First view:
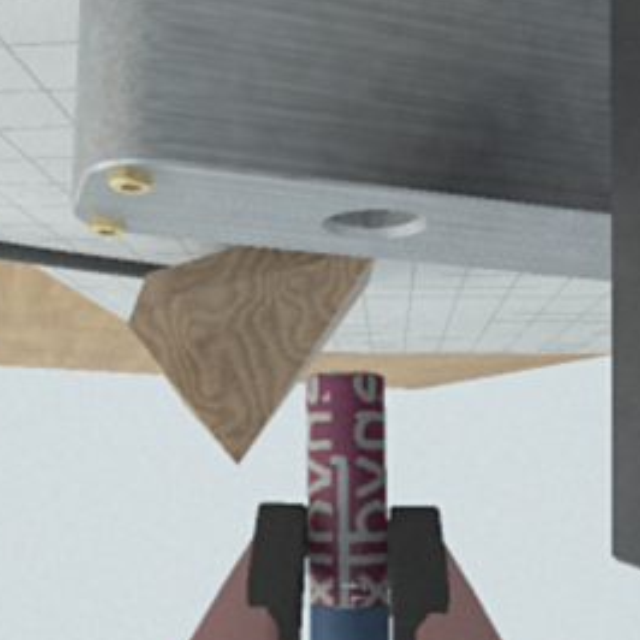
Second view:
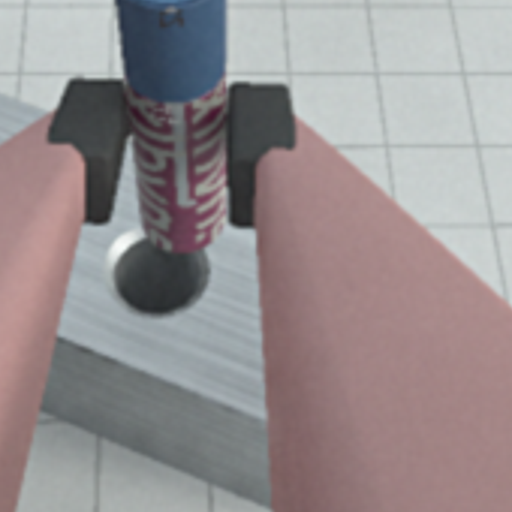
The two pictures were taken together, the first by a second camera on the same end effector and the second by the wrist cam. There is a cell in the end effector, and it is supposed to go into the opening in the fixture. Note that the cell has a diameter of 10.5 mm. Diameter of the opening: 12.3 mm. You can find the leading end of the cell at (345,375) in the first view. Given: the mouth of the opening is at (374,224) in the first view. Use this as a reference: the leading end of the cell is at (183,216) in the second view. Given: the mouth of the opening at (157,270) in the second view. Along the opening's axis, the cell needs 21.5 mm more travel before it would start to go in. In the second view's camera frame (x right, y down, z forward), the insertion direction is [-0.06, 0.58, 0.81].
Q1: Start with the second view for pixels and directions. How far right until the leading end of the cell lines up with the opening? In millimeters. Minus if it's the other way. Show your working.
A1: Tip at (183,216), opening at (157,270)
Gap along the axis ≈ 21.5 mm
Pushed straight in, it lands at (182,296)
Its miss has a component of 24.9 px right
Scale that way ≈ 7.28 px/mm
Offset = 24.9 / 7.28 = 3.4 mm
Final answer: -3.4
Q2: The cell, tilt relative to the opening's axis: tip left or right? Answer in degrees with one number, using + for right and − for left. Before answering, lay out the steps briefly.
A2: Tip at (183,216)
30 mm back along its center line: (174,61)
If it were straight, that would be at (185,64)
The difference has a component of 10.8 px left
At about 9.98 px/mm, that's 10.8 / 9.98 = 1.1 mm
Its tail end leans asin(1.1 / 30) = 2° that way, so its tip points right
Final answer: 2
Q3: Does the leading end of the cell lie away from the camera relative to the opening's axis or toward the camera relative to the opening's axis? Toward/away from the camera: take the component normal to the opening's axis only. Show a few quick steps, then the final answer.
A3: The second view: tip at (183,216), opening at (157,270)
The first view: tip at (345,375), opening at (374,224)
Let g be the gap along the axis, d the offset away from the second view's camera, and s the offset to the right in the second view
s ≈ 3.4 mm
In the second view it looks 6.3 mm out along the axis: 0.47 g + 0.88 d - 0.02 s = 6.3
In the first view it looks 19.6 mm out along the axis: 0.96 g + 0.27 d + 0.01 s = 19.6
Solving: g = 21.6 mm, d = -4.3 mm
Final answer: Toward
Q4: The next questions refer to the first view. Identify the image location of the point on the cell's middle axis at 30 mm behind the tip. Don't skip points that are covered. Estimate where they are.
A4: (348,603)
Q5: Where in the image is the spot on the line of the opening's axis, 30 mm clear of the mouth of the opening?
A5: (370,441)
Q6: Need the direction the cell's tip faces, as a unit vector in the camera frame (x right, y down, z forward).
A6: [-0.01, -1.00, 0.07]
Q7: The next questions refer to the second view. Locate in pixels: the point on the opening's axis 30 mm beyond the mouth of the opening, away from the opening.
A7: (154,149)
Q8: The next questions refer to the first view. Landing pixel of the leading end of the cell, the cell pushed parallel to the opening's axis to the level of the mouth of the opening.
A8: (348,216)
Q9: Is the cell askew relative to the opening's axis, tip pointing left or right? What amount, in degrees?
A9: Left, 2°
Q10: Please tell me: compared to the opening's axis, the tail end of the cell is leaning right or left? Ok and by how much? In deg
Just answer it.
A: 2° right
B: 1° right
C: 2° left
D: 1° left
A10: A
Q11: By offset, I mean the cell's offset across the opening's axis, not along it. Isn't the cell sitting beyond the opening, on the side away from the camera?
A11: No
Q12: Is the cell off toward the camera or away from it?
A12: toward
